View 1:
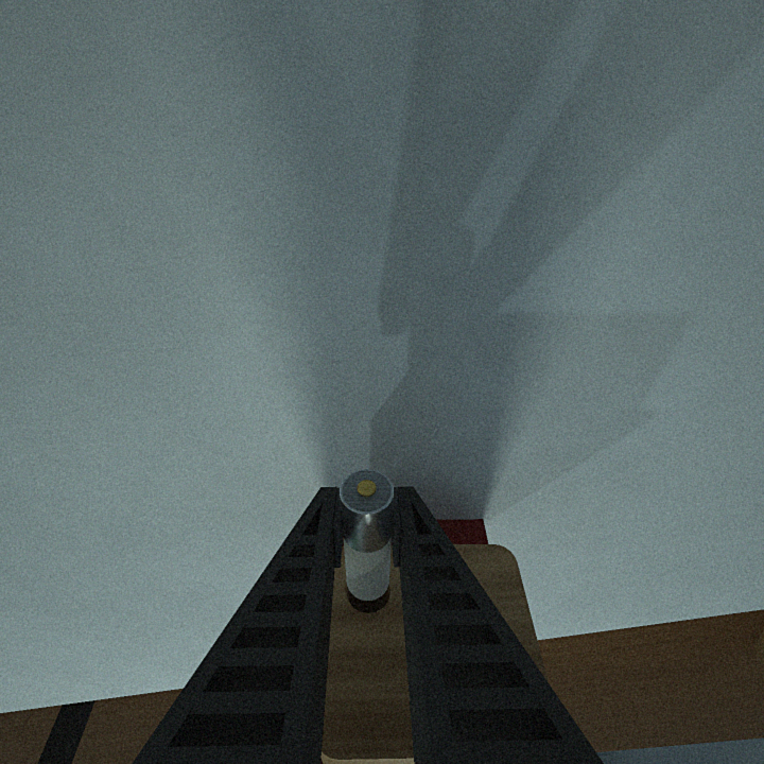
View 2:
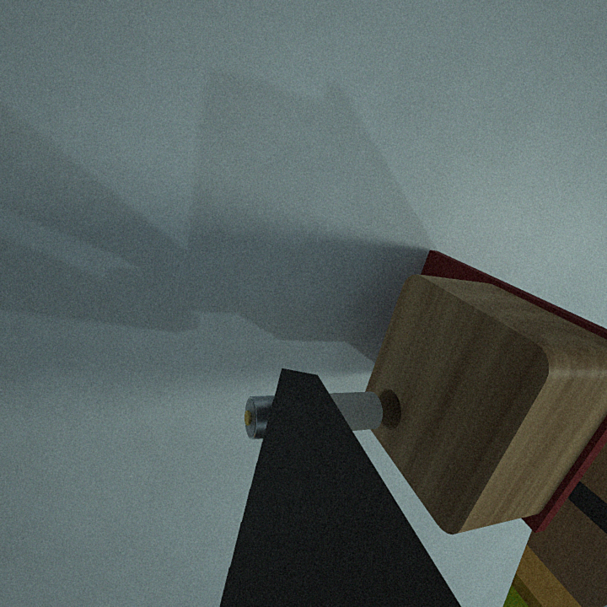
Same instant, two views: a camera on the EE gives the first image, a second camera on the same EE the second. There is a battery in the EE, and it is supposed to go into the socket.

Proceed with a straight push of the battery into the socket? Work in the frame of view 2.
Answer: Yes. It's lined up and straight, so guide it straight in.
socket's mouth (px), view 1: [368, 590]
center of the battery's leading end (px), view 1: [368, 579]
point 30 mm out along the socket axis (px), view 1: [368, 544]
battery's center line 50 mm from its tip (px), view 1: [366, 489]
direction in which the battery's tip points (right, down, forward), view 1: [-0.01, 0.75, 0.67]
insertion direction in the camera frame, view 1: [-0.01, 0.75, 0.66]
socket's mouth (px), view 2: [388, 408]
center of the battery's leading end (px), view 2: [372, 410]
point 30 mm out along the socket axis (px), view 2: [321, 412]
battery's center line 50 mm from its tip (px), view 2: [249, 417]
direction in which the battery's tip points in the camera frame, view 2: [0.92, 0.06, 0.40]
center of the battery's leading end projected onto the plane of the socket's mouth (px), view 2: [388, 409]
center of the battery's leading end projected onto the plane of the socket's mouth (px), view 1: [368, 590]
